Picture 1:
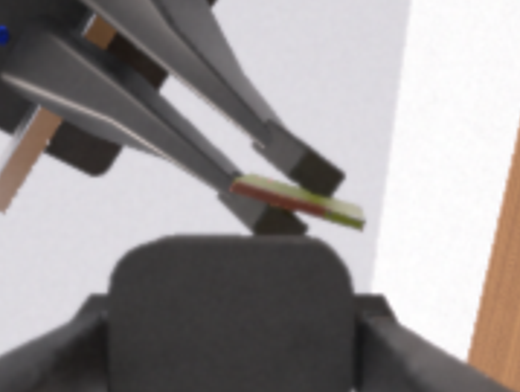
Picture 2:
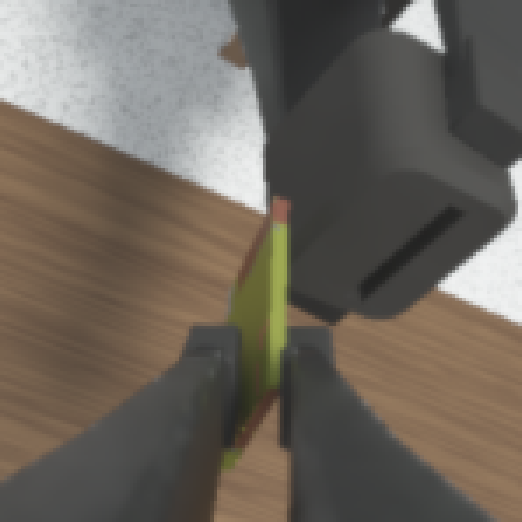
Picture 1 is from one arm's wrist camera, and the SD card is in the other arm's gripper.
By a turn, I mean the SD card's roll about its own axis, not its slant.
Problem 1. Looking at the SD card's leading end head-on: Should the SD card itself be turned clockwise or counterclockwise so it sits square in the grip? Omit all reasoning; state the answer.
clockwise
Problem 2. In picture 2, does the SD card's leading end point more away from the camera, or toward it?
away
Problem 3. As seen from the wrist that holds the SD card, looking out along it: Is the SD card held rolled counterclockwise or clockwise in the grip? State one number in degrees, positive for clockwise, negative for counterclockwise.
18
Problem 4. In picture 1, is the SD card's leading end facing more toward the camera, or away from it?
toward
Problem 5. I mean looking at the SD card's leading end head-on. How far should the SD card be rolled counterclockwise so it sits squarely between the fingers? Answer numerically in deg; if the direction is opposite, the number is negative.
-18
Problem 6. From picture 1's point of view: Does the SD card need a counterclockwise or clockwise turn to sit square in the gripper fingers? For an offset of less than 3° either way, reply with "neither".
clockwise
